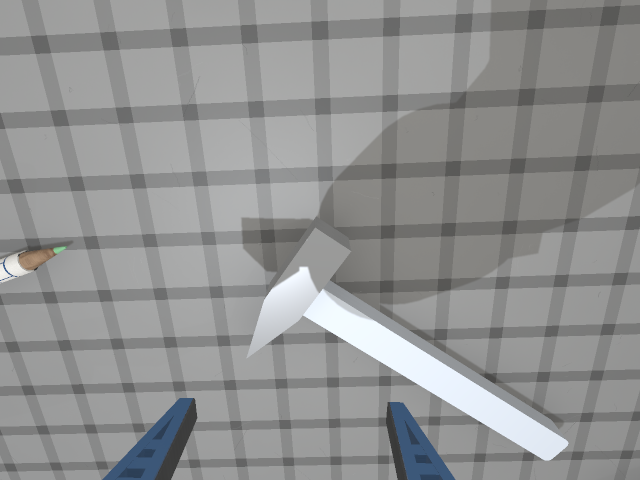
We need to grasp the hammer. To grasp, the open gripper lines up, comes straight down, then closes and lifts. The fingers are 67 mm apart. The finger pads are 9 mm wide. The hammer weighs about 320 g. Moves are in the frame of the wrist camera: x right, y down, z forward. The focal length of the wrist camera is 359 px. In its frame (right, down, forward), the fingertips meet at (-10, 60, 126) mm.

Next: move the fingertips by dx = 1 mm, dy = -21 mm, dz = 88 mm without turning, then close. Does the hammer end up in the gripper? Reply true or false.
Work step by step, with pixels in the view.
Open fingertips: (249, 304) and (361, 306)
Their height above the table: 7 mm
Way in: a finger hits the hammer at (364, 314).
Answer: false

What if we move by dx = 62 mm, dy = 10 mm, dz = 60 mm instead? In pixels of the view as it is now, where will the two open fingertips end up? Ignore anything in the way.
(355, 372) and (484, 375)

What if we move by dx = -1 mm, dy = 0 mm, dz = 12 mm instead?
(205, 393) and (379, 396)

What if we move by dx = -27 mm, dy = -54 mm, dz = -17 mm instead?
(89, 258) and (308, 262)
